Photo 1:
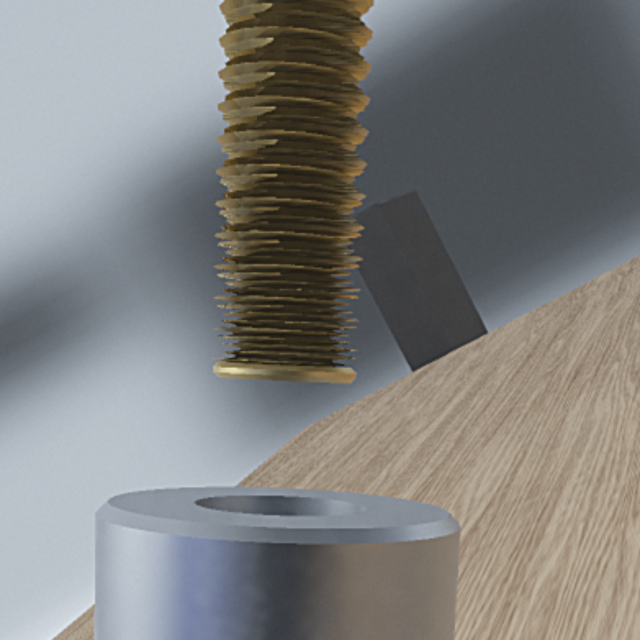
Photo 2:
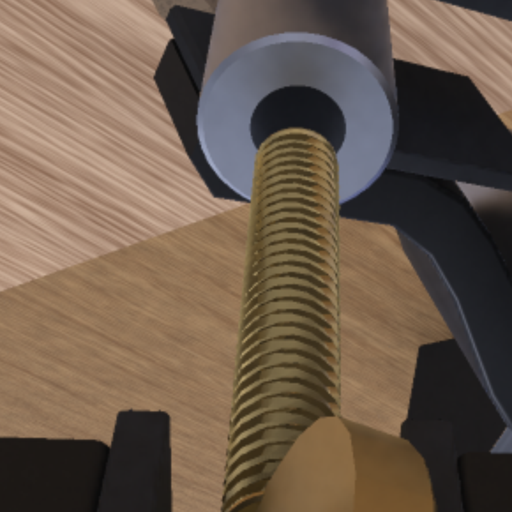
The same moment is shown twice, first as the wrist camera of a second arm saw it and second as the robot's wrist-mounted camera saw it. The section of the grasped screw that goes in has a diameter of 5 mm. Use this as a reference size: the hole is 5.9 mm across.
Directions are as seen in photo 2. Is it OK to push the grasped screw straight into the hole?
Yes. It's lined up and straight, so push it straight in.
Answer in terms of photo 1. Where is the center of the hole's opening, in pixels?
[280, 505]
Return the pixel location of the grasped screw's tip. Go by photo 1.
[284, 380]
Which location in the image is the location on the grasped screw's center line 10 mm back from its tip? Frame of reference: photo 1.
[295, 64]
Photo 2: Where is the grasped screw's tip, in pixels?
[296, 162]
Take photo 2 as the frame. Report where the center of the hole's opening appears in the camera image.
[298, 128]
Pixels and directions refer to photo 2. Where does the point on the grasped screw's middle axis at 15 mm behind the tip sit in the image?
[290, 313]
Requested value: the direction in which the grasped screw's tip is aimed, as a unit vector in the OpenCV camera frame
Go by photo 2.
[-0.03, -0.54, 0.84]
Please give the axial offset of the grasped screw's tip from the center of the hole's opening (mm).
4.2 mm
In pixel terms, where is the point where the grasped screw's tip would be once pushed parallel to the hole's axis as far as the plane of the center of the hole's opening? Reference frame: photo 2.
[298, 128]
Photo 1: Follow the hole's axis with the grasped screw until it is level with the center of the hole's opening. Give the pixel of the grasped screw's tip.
[280, 505]
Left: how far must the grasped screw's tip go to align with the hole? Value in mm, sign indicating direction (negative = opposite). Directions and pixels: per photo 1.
0.0
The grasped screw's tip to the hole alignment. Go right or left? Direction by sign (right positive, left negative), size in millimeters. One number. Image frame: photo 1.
0.0
